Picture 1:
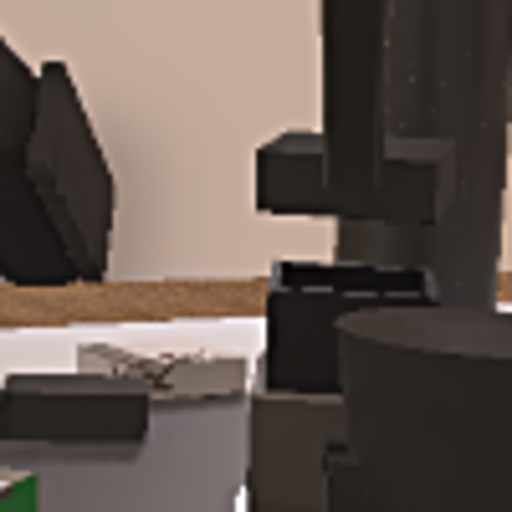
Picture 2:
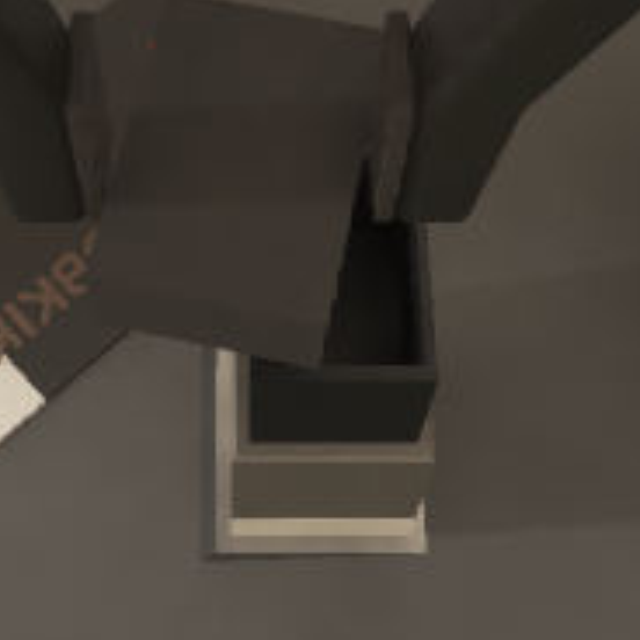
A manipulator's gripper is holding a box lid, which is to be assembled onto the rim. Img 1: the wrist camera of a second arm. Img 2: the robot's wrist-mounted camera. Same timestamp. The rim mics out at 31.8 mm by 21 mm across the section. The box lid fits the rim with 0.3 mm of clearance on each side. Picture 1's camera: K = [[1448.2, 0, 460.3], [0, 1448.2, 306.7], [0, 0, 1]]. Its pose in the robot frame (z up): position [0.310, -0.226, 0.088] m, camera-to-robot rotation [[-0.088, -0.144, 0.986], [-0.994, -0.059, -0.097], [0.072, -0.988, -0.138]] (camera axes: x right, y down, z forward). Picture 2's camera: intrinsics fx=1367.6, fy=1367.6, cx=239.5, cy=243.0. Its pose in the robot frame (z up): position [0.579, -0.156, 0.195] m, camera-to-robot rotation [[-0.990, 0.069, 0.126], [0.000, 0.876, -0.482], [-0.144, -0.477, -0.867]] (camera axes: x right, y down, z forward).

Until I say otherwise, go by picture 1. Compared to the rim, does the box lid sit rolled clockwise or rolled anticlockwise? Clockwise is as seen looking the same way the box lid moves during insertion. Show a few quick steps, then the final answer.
Across its leading end, its midline runs from (272, 200) to (445, 211)
Matched to the rim, that would run from (269, 204) to (446, 207)
So it's rolled about 13° clockwise
Final answer: Clockwise
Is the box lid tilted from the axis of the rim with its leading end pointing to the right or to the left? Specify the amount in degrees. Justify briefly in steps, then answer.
Leading end at (358, 205)
10 mm back along its center line: (359, 155)
If it were straight, that would be at (361, 156)
The difference has a component of 2.5 px to the left
At about 5.13 px/mm, that's 2.5 / 5.13 = 0.5 mm
Its back end leans asin(0.5 / 10) = 3° that way, so its leading end points to the right
Final answer: Right, 3 deg
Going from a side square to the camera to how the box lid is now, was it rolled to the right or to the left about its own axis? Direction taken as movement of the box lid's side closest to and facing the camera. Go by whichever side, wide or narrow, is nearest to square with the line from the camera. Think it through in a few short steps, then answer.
Across its leading end, its midline runs from (272, 200) to (445, 211)
Square to the camera, that would run from (269, 204) to (446, 207)
So it's rolled about 12° to the left
Final answer: Left
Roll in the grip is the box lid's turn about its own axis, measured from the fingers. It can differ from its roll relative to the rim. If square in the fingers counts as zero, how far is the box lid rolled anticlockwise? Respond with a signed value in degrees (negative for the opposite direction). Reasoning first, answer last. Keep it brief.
Across its leading end, its midline runs from (272, 200) to (445, 211)
Square in the fingers, that would run from (269, 204) to (446, 207)
So it's rolled about 13° clockwise
Final answer: -13
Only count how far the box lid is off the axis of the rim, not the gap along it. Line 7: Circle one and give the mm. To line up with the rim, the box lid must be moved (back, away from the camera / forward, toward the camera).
Forward, toward the camera, 11.4 mm
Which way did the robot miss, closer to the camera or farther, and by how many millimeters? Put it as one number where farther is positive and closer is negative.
+11.4 mm
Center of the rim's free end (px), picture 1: (353, 278)
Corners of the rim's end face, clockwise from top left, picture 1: (273, 259), (432, 269), (439, 298), (267, 288)
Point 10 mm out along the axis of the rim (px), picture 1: (357, 228)
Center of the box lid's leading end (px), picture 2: (242, 202)
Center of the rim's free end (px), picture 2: (339, 255)
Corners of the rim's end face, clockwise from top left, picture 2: (249, 141), (420, 141), (438, 380), (250, 380)
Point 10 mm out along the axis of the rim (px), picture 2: (345, 212)
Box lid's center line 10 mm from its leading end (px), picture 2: (242, 157)
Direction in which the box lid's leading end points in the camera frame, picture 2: [0.00, 0.44, 0.90]
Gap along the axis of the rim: 11.8 mm
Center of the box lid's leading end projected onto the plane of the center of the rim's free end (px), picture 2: (242, 253)
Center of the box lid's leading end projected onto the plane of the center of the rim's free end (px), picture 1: (354, 263)
